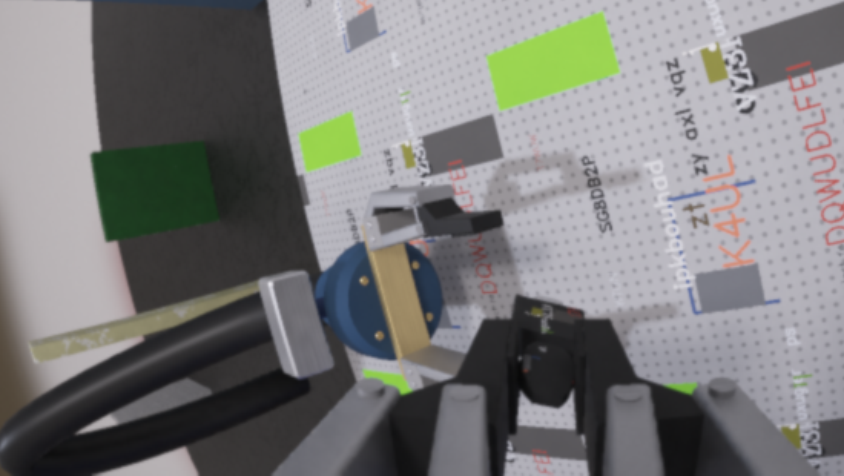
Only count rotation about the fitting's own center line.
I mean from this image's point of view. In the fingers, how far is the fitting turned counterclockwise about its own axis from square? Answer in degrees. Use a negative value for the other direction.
-15
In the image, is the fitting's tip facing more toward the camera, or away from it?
away
